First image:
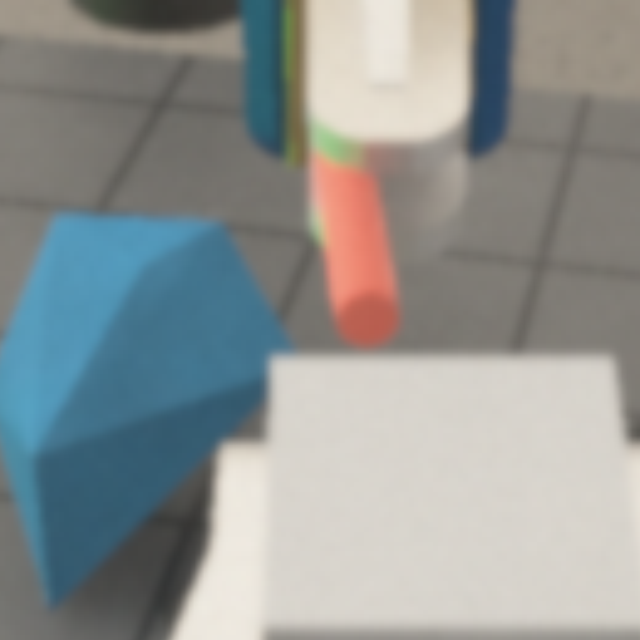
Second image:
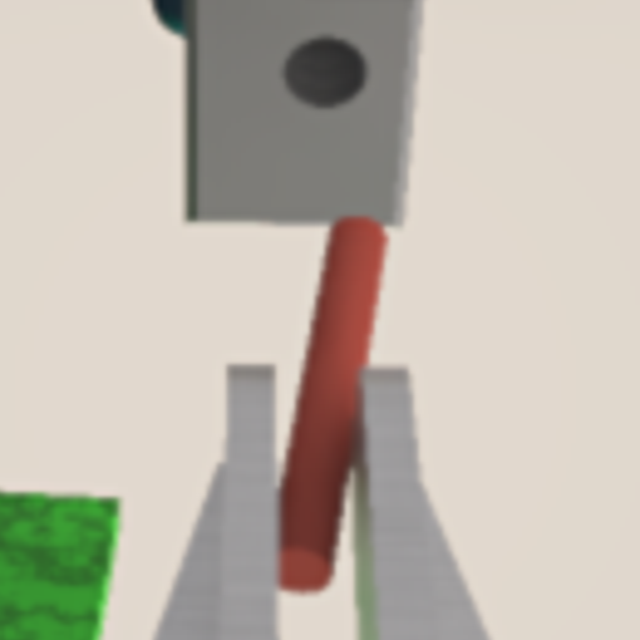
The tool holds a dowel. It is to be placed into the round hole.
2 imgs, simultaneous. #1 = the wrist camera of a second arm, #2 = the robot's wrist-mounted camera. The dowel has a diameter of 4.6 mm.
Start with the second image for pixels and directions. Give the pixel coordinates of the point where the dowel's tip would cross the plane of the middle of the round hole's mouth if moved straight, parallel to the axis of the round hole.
(353, 167)
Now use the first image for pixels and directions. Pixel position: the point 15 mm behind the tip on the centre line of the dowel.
(353, 227)
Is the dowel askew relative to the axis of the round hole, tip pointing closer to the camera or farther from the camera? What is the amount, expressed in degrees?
8.3° closer
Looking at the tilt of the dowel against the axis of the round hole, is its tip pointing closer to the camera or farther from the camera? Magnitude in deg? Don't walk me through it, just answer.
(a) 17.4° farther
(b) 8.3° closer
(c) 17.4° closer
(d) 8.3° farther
b
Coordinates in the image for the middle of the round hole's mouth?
(493, 428)
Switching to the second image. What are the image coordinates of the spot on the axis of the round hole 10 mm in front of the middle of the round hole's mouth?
(328, 149)
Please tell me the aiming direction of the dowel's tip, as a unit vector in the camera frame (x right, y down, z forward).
[0.14, -0.71, 0.69]
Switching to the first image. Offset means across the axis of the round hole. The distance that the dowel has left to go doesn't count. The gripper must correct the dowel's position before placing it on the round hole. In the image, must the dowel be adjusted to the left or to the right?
To the right
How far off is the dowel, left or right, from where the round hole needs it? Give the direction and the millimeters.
8.7 mm left
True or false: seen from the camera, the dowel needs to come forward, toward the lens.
False
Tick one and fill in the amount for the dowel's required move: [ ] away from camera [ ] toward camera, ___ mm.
Away from camera, 3.2 mm
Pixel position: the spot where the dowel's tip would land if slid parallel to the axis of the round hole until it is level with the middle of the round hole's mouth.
(369, 398)
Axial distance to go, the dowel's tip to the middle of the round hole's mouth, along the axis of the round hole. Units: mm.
9.1 mm
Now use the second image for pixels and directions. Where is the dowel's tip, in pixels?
(357, 238)
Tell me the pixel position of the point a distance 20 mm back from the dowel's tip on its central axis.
(324, 426)
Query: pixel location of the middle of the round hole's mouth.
(325, 73)
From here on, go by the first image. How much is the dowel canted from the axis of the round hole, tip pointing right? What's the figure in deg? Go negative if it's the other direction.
+4.3
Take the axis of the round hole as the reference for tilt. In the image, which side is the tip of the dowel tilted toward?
Right
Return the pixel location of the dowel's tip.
(368, 319)
